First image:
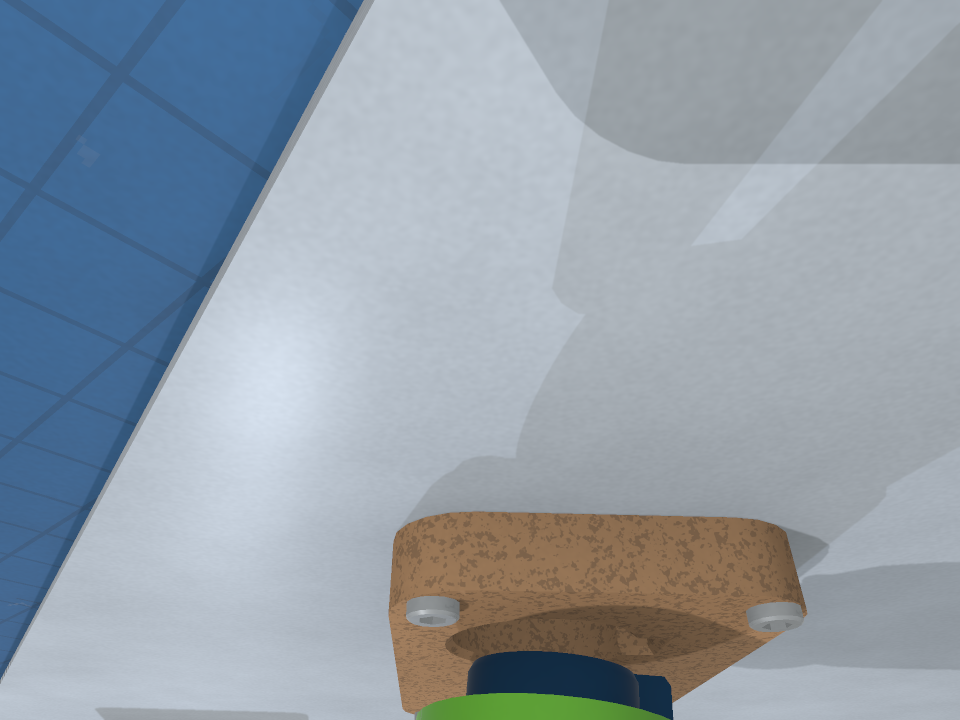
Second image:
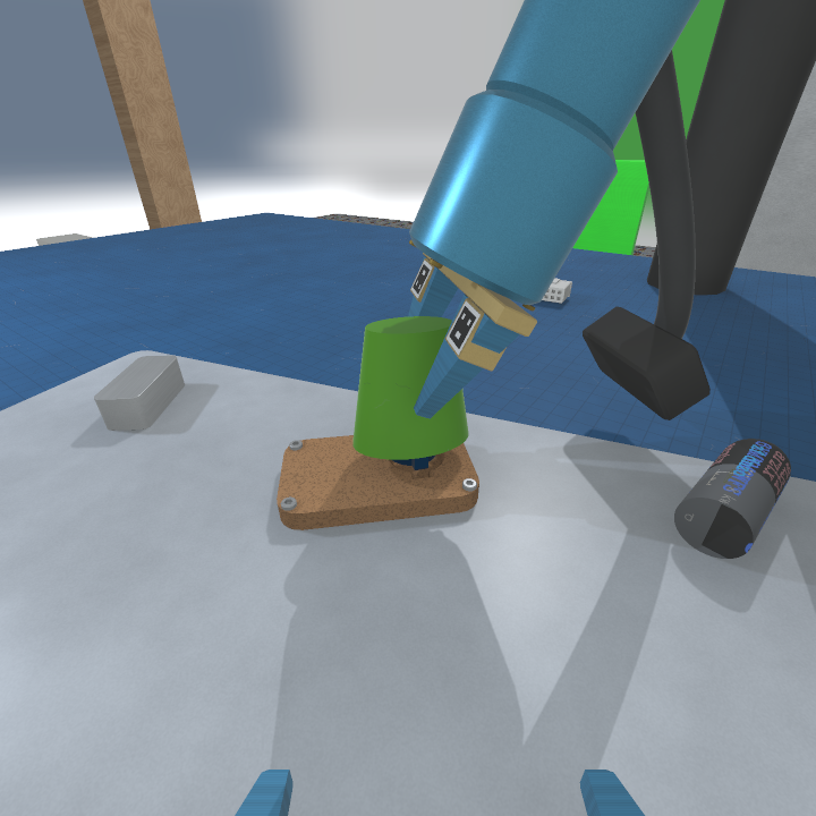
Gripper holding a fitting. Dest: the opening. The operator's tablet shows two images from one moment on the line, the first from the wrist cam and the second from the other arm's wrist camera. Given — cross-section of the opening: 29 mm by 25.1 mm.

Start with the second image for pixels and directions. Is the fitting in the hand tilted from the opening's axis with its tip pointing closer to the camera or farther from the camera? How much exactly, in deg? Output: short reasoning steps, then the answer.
If it were straight, the fitting would be seen about 53° from end-on
It's seen about 58° from end-on
Its back end leans 58 - 53 = 5° farther from the camera, so its tip points closer to the camera
Final answer: 5° closer
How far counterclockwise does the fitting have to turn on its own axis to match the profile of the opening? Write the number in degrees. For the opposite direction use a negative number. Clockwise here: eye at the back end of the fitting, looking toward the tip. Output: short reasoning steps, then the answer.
Across its tip, its midline runs from (388, 455) to (434, 448)
Matched to the opening, that would run from (387, 454) to (435, 450)
So it's rolled about 7° counterclockwise
Final answer: -7
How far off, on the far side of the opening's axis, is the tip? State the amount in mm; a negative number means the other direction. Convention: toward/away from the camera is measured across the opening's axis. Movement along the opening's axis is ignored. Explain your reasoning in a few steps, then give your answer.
The second image: tip at (411, 452), opening at (416, 454)
The first image: tip at (552, 672), opening at (541, 645)
Let g be the gap along the axis, d the offset away from the second image's camera, and s the offset to the right in the second image
s ≈ -2.2 mm
In the second image it looks 1.1 mm out along the axis: 0.79 g + 0.61 d = 1.1
In the first image it looks 1.5 mm across the axis (right is positive): -0.95 d + 0.3 s = 1.5
Solving: g = 3.1 mm, d = -2.3 mm
Final answer: -2.3
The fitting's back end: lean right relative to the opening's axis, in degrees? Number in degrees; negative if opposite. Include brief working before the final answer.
Tip at (411, 452)
50 mm back along its center line: (410, 350)
If it were straight, that would be at (411, 354)
The difference has a component of 1.1 px left
At about 2.42 px/mm, that's 1.1 / 2.42 = 0.5 mm
Its back end leans asin(0.5 / 50) = 1° that way, so its tip points right
Final answer: -1
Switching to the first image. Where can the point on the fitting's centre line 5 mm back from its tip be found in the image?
(551, 711)
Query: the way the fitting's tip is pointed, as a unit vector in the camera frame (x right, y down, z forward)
[0.09, -0.81, 0.59]
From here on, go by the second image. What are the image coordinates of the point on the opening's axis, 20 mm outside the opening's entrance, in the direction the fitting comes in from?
(416, 419)
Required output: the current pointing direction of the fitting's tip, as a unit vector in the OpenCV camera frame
[0.02, 0.90, 0.44]
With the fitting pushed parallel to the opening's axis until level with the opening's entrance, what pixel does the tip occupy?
(411, 457)
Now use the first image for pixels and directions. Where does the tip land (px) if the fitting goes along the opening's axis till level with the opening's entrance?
(551, 650)
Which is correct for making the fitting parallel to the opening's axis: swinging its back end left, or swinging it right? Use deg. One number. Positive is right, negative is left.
5
